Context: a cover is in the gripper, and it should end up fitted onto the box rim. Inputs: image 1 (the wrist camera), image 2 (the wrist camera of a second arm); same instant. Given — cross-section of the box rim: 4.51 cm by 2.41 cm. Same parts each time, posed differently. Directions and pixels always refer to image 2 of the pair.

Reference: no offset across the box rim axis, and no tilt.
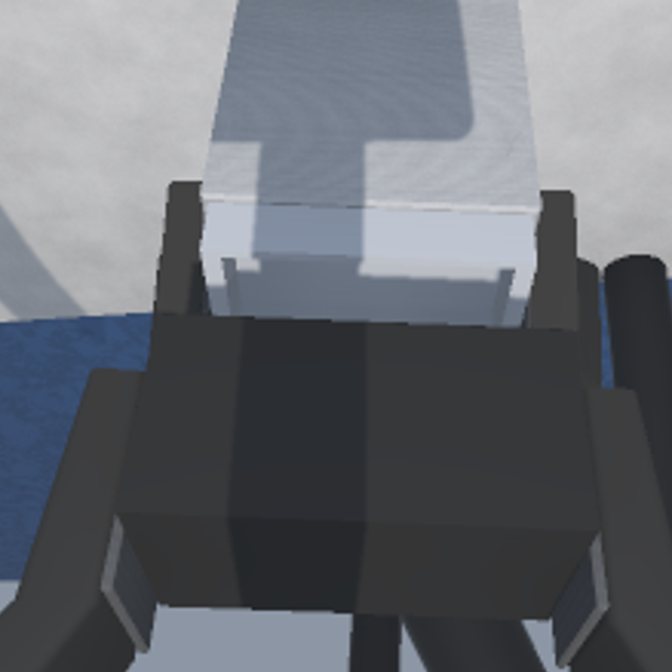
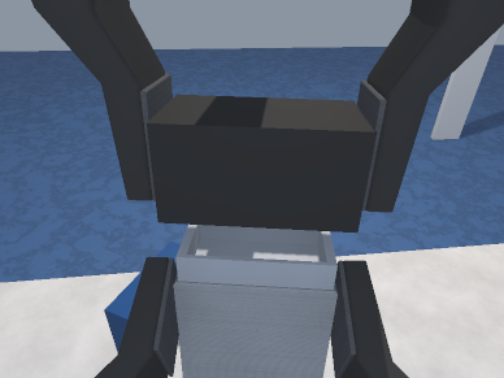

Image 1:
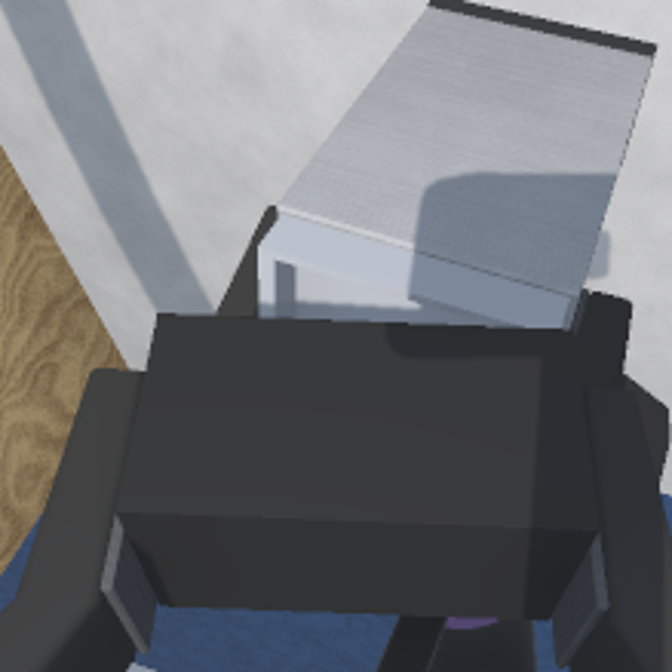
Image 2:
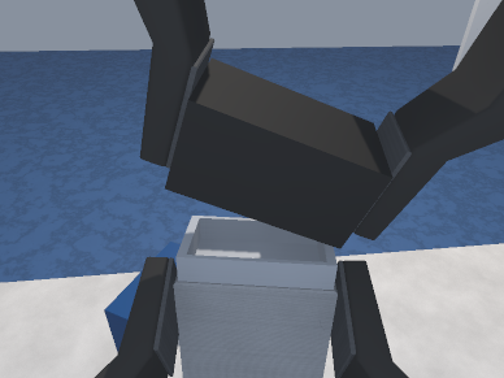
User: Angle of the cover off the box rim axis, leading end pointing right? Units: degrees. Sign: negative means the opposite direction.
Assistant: -19
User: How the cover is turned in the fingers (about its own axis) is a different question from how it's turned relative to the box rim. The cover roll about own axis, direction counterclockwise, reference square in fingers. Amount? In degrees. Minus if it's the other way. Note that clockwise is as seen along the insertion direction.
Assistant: 0
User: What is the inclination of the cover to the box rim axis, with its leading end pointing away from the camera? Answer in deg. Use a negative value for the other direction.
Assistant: +11
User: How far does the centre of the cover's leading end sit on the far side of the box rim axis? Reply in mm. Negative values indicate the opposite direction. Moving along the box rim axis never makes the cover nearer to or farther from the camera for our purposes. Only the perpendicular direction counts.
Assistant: +6.1

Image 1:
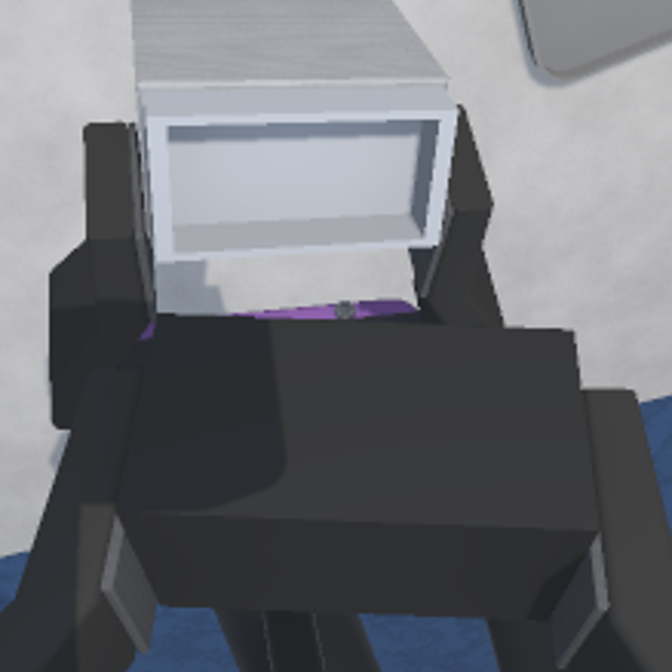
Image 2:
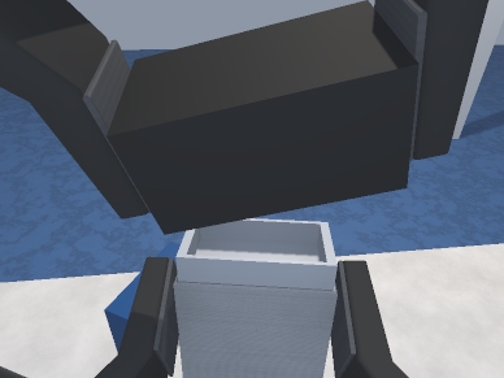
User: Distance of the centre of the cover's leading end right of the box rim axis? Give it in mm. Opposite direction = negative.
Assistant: +3.5
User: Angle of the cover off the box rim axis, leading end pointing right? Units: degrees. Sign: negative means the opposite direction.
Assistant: +13
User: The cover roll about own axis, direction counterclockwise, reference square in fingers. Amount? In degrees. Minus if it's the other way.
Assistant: 0
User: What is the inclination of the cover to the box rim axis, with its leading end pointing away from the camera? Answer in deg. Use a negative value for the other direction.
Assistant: +17
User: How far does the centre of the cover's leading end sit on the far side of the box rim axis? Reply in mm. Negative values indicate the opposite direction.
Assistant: -14.5

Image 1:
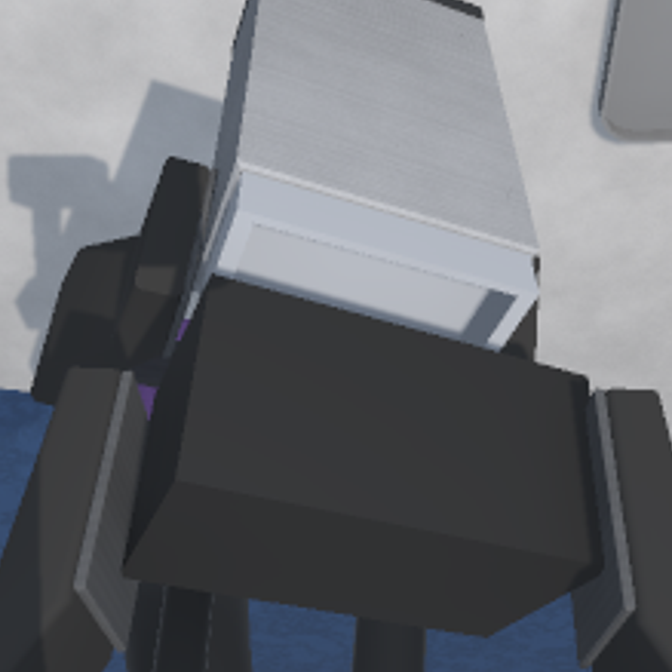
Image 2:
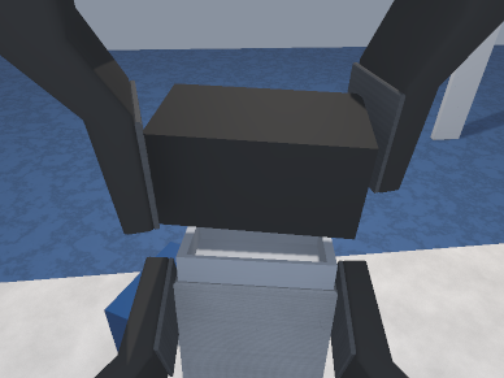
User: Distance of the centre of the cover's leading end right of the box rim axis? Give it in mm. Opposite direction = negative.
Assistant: -0.1
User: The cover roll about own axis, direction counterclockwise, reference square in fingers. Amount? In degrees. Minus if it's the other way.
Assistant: -22
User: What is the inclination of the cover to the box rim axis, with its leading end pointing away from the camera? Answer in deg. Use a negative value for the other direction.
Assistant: +10
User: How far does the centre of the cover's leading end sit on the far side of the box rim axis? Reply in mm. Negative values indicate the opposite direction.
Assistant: -0.1

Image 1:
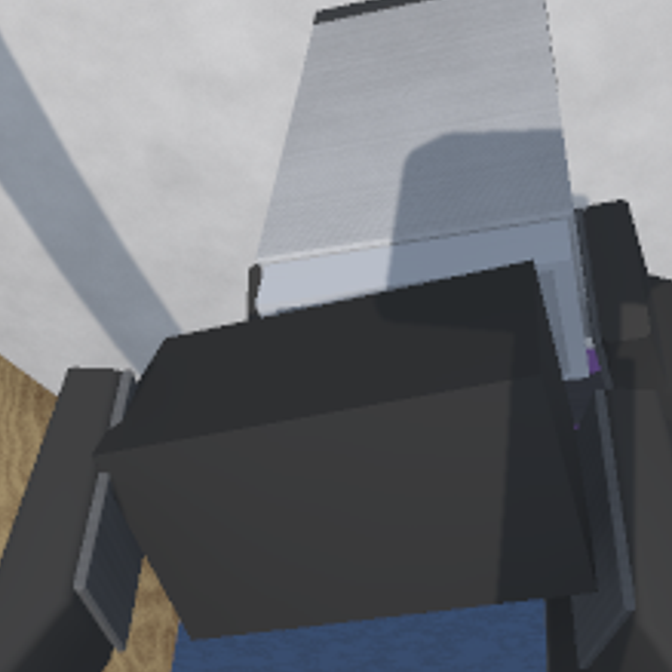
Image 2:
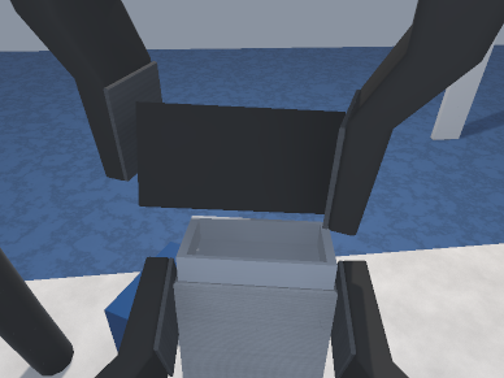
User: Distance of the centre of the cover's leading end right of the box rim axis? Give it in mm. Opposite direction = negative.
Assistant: -6.2
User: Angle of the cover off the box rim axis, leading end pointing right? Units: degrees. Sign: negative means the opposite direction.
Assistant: -1
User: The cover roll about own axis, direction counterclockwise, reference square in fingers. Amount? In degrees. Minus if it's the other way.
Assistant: +19
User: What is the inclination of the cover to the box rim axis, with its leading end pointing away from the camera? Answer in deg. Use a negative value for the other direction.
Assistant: -15
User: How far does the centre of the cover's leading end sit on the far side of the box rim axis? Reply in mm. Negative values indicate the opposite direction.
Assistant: +3.4

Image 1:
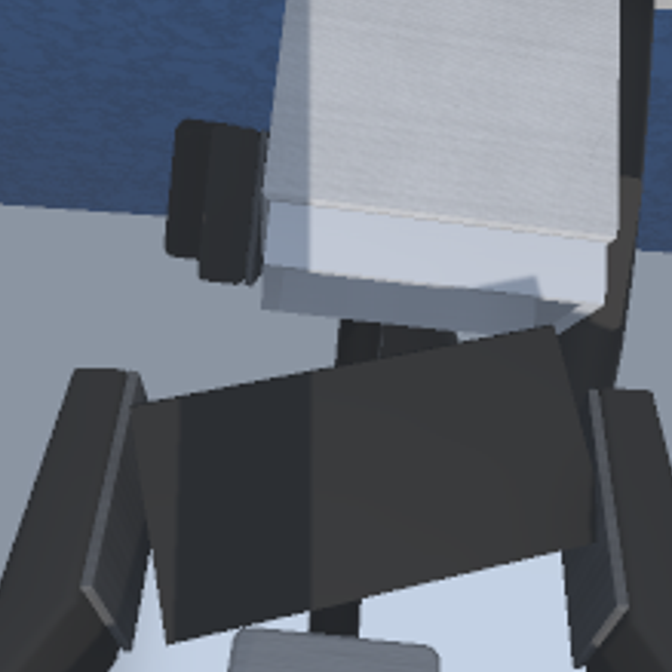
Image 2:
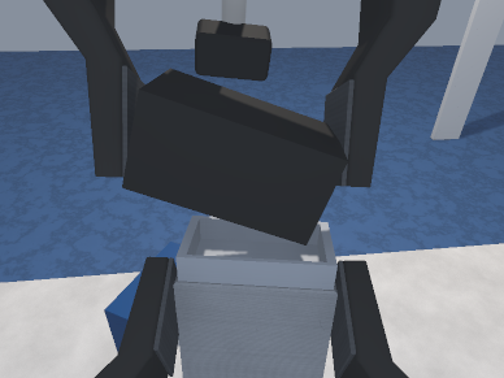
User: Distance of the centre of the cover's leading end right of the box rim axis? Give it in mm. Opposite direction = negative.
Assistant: -10.6
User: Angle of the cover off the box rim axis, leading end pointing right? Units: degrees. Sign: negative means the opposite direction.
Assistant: -17
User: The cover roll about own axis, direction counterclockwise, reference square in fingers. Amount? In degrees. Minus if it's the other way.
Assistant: -6
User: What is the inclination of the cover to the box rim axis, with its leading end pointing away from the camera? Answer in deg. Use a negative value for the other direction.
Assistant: +1
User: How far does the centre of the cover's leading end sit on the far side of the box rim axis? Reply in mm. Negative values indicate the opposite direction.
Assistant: +4.7
